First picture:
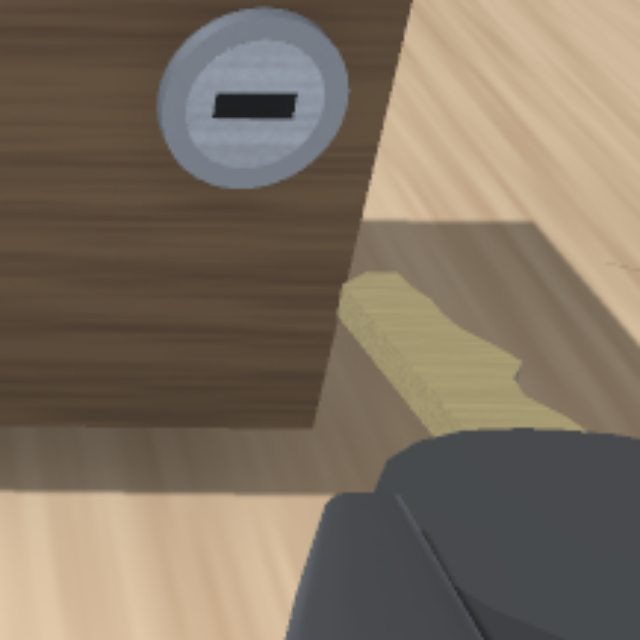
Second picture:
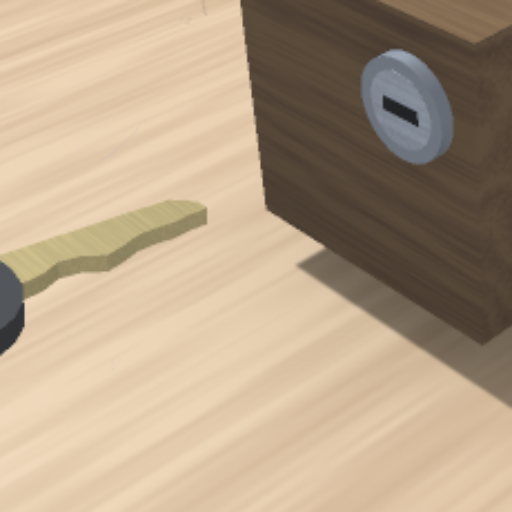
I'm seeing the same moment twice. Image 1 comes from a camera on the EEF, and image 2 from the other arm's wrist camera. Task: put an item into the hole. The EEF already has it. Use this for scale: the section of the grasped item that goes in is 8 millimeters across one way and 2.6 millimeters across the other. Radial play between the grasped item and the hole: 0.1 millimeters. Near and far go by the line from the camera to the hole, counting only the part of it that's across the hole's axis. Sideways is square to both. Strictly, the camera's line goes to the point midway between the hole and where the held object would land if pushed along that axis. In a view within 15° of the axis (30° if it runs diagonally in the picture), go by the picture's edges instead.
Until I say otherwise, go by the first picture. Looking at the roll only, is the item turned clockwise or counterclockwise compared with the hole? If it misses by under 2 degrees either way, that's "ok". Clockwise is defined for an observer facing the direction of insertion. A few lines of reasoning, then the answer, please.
Across its leading end, its midline runs from (376, 302) to (382, 272)
Matched to the hole, that would run from (376, 302) to (381, 272)
So it's rolled about 0°
Final answer: ok
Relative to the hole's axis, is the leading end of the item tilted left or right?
left
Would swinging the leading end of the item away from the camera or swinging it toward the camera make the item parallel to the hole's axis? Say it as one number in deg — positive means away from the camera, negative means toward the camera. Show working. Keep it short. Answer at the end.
Leading end at (379, 287)
30 mm back along its center line: (532, 457)
If it were straight, that would be at (524, 521)
The difference has a component of 49.9 px toward the camera
At about 11.97 px/mm, that's 49.9 / 11.97 = 4.2 mm
Its tail end leans asin(4.2 / 30) = 8° that way, so its leading end points away from the camera
Final answer: -8
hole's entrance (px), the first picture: (254, 105)
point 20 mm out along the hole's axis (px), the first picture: (306, 191)
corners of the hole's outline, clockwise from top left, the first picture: (216, 92), (297, 92), (292, 118), (212, 118)
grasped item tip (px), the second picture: (202, 212)
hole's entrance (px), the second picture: (400, 110)
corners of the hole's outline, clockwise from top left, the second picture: (382, 94), (417, 112), (418, 127), (383, 109)
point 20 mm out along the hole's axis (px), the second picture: (303, 161)
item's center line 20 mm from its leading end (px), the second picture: (76, 255)
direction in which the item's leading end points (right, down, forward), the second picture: [0.71, -0.24, 0.66]
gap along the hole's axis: 39.1 mm
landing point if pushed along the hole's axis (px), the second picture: (402, 107)
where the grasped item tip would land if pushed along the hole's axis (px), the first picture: (261, 98)
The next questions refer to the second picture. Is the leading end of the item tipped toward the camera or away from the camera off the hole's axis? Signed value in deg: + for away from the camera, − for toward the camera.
5
